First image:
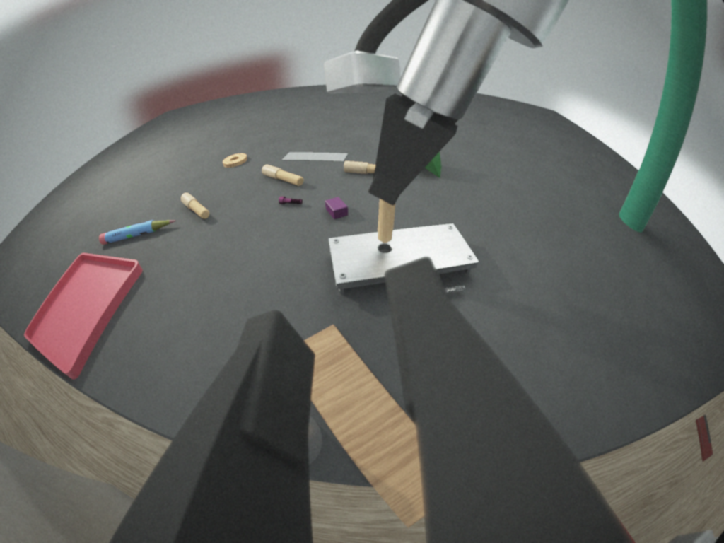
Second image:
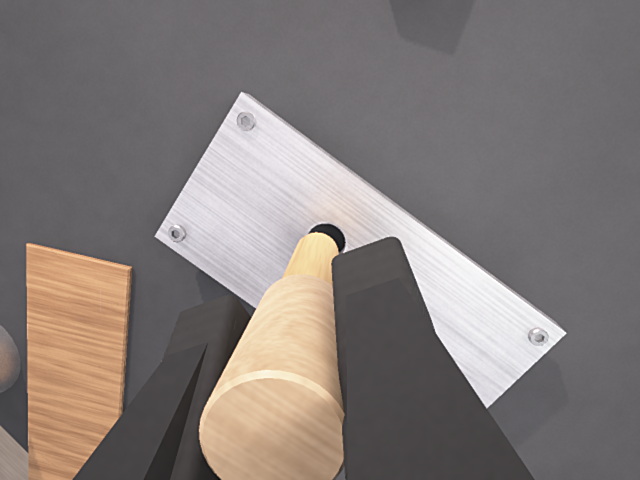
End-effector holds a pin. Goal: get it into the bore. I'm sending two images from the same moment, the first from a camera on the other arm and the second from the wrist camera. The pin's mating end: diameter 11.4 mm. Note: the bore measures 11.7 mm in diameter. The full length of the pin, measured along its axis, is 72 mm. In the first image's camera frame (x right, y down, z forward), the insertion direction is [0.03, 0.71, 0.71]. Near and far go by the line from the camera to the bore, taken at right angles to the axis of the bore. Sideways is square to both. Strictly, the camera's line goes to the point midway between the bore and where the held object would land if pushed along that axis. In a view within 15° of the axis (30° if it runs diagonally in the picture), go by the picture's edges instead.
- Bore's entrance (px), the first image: (385, 247)
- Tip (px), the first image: (384, 239)
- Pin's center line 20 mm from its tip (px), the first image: (386, 217)
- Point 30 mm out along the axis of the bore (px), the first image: (386, 216)
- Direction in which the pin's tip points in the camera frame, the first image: [0.00, 0.76, 0.65]
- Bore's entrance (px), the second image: (325, 243)
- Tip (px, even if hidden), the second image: (317, 252)
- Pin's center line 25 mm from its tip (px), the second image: (310, 282)
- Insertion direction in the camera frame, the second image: [0.13, -0.25, 0.96]
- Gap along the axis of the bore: 9 mm
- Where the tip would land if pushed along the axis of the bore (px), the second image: (321, 243)
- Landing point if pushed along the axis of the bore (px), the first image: (384, 248)
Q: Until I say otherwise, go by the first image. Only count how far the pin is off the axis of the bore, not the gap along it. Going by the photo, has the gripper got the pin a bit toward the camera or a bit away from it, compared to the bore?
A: A bit toward the camera, 1 mm.
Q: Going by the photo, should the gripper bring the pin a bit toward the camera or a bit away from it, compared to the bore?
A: A bit away from the camera, 1 mm.
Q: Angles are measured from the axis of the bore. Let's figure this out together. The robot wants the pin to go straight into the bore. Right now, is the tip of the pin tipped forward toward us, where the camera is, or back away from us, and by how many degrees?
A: Forward toward us, 5 degrees.
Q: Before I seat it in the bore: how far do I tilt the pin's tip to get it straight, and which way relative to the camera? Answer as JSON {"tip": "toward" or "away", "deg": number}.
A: {"tip": "away", "deg": 5}
